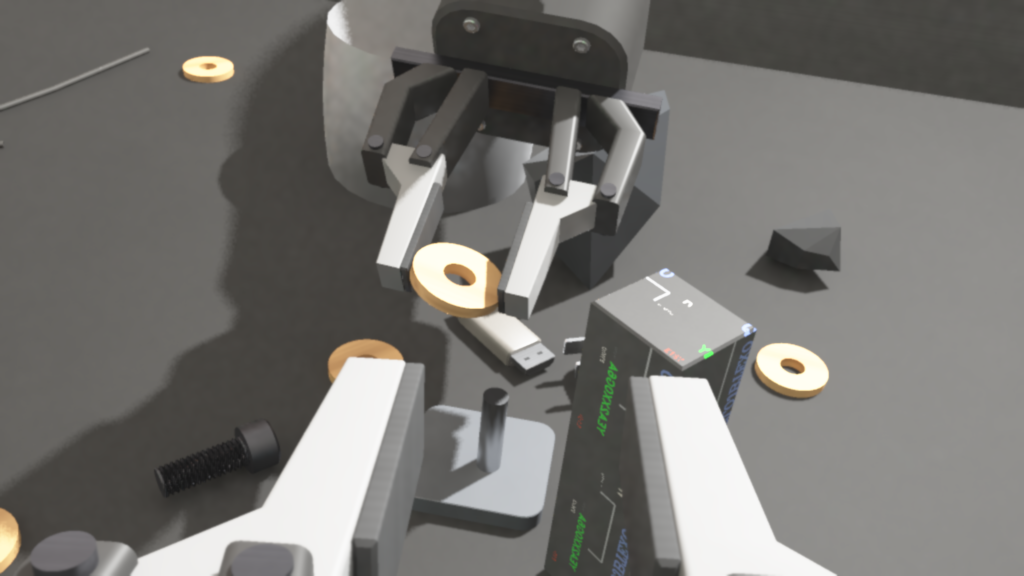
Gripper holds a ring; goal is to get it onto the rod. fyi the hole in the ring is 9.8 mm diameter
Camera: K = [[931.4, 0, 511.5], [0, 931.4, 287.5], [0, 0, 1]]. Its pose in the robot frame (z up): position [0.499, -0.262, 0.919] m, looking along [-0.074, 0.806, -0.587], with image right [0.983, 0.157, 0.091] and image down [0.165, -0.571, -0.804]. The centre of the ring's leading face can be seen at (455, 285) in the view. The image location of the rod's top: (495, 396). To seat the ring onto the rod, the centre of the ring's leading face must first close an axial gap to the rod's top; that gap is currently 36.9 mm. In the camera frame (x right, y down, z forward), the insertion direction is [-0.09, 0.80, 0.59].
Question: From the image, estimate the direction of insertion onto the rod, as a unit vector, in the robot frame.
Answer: [0.00, 0.00, -1.00]

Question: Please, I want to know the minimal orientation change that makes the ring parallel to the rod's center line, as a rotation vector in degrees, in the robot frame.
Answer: [0, -15, 0]

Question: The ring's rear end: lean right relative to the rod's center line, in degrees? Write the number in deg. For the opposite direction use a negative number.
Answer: 15

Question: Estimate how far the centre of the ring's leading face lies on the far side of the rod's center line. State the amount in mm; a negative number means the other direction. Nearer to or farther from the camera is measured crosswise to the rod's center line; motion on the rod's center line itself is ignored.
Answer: 3.9

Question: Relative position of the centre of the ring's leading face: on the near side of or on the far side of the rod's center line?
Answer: far side

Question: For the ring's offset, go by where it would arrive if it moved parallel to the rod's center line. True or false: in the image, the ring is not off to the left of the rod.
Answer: False

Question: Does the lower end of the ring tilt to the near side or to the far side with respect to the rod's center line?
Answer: far side

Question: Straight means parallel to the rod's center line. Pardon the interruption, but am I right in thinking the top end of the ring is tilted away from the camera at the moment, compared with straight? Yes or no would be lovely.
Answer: No

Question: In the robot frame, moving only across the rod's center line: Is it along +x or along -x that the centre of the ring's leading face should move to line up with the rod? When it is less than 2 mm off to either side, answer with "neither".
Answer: +x
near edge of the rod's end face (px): (495, 405)
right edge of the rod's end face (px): (508, 397)
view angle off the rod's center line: 47°
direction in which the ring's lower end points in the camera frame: [-0.34, 0.73, 0.59]
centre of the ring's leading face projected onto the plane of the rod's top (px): (448, 383)
